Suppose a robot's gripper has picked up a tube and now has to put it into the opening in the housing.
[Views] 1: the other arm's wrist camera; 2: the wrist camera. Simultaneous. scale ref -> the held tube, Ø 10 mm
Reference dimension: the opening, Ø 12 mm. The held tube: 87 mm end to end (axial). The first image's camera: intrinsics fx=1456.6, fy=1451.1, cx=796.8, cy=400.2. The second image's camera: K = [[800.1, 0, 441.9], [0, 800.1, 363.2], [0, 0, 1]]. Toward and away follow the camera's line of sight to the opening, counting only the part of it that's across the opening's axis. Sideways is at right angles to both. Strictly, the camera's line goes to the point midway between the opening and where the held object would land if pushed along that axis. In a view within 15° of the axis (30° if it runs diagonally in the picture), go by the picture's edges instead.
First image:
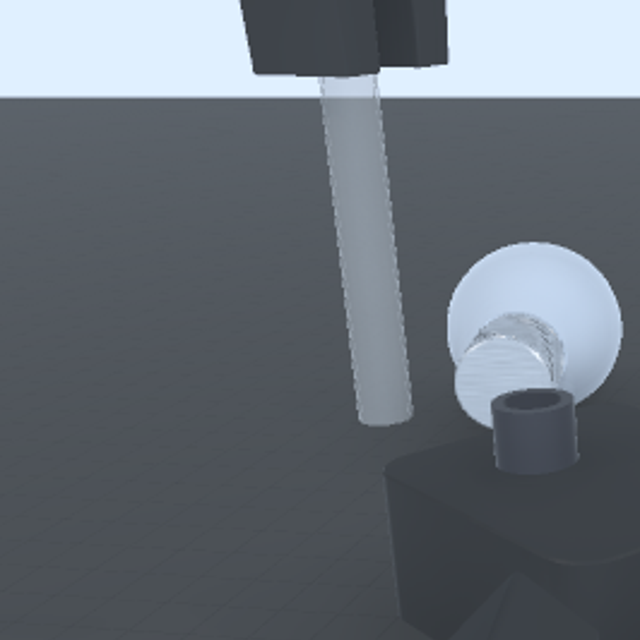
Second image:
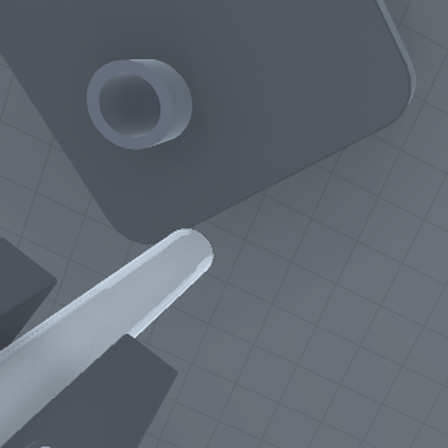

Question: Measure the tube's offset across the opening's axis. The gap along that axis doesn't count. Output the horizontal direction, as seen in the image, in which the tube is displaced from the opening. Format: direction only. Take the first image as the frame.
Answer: left

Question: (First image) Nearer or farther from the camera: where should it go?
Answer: farther

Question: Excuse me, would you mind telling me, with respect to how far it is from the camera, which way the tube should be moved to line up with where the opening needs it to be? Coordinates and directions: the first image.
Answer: Farther from the camera
